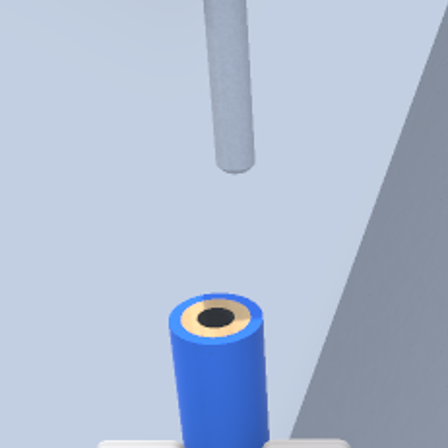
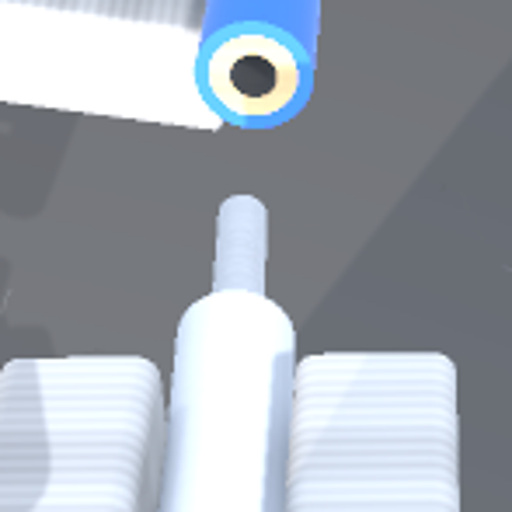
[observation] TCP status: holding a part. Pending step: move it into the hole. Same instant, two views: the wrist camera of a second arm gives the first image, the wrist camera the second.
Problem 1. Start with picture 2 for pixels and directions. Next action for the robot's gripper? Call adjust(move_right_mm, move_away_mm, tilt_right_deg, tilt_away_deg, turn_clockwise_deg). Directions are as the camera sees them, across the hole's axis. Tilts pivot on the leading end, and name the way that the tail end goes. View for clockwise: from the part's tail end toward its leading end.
adjust(-0.8, -3.3, -3, 0, 0)
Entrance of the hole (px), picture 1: [215, 318]
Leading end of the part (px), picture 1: [236, 168]
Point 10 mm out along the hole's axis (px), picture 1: [208, 237]
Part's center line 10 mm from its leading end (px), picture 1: [229, 68]
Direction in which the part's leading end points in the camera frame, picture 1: [0.01, 0.79, 0.62]
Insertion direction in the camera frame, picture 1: [0.00, 0.76, 0.65]
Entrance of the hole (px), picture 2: [253, 75]
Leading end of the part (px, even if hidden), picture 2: [243, 211]
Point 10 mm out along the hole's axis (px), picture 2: [245, 131]
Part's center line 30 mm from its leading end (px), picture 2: [229, 438]
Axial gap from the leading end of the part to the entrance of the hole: 17.4 mm
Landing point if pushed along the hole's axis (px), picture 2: [257, 109]
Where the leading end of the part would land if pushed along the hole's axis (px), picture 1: [245, 314]
